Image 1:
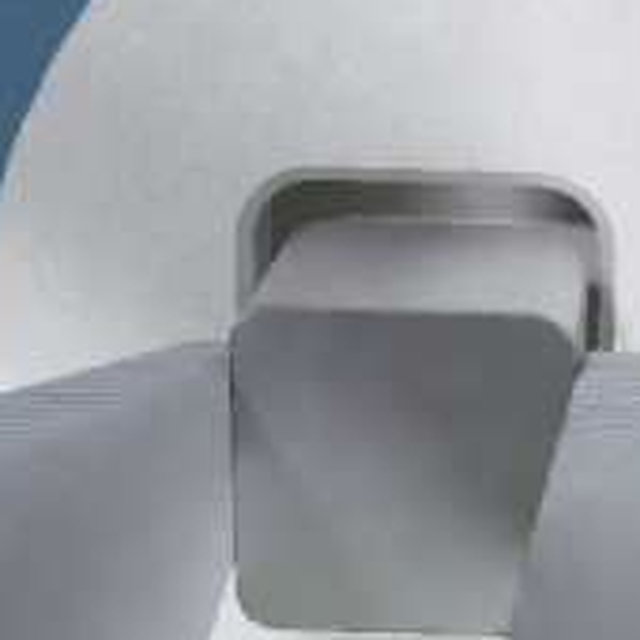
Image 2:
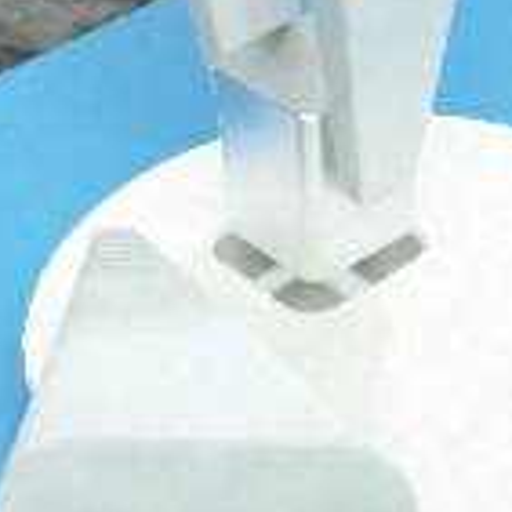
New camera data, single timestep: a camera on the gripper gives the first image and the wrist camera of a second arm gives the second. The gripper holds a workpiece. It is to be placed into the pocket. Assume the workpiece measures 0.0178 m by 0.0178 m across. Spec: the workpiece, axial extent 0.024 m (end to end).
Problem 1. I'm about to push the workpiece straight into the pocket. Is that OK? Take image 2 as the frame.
Yes. It's lined up and straight, so push it straight in.
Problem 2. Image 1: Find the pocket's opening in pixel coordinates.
(426, 356)
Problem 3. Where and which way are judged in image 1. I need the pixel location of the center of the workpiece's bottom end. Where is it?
(436, 369)
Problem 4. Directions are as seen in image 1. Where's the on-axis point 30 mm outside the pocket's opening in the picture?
(379, 489)
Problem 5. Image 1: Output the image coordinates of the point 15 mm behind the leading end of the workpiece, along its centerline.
(416, 432)
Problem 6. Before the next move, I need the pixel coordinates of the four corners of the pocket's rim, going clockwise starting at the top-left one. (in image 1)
(249, 180), (601, 190), (595, 524), (256, 515)
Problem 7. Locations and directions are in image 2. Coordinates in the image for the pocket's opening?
(316, 241)
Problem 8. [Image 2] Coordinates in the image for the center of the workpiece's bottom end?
(320, 224)
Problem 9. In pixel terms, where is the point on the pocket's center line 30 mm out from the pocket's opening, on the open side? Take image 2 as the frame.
(307, 34)
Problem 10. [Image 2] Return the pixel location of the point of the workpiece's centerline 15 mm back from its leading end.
(316, 123)
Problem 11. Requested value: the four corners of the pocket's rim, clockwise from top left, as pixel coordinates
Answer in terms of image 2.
(200, 240), (324, 172), (435, 242), (308, 316)
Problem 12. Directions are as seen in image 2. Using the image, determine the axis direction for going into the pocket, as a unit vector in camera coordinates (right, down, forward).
[0.07, 0.73, 0.68]
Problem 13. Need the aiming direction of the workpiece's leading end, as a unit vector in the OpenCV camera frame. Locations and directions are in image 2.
[0.07, 0.73, 0.68]
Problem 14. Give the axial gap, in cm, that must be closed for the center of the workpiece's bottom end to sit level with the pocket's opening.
0.31 cm
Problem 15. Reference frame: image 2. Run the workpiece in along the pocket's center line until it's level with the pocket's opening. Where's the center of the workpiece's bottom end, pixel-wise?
(321, 244)
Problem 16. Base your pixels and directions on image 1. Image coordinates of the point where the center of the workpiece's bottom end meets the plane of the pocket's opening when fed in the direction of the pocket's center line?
(440, 357)
